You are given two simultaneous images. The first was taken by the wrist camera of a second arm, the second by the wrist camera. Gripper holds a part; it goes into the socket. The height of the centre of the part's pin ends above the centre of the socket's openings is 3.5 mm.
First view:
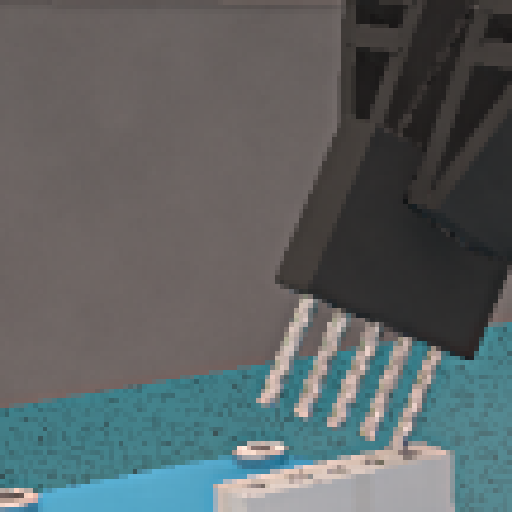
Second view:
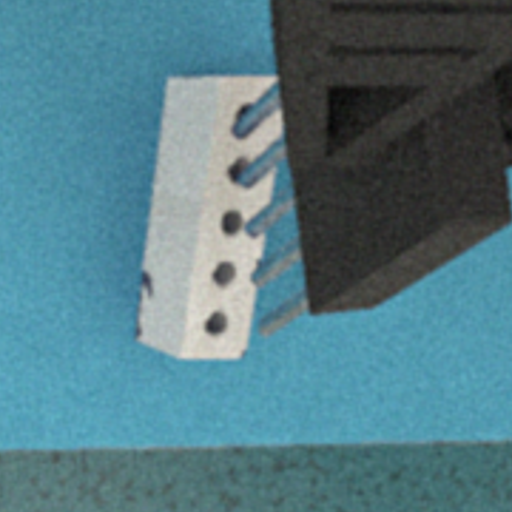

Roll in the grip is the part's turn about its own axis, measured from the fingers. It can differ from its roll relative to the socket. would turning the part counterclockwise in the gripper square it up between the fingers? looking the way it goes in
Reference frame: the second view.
no
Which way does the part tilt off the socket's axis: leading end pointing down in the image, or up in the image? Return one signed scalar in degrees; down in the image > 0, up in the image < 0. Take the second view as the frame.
26
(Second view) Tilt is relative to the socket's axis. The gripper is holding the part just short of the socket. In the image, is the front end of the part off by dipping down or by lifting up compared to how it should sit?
down
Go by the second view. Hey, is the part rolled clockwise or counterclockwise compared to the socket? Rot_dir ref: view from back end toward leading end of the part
counterclockwise
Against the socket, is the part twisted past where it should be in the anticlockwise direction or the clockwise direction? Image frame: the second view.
anticlockwise
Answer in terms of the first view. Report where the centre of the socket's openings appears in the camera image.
(337, 468)
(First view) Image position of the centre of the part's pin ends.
(334, 427)
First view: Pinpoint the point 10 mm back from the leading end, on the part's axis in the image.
(381, 313)
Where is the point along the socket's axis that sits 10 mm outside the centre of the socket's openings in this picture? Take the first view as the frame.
(333, 349)
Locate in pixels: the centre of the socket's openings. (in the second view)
(233, 222)
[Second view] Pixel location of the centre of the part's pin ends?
(253, 228)
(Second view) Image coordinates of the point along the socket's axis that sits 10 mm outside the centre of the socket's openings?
(293, 234)
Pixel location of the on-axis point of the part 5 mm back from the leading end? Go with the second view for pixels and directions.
(289, 199)
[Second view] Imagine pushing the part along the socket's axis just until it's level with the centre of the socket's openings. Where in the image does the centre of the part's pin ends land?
(232, 224)
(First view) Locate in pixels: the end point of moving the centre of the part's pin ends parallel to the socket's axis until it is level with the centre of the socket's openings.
(336, 468)
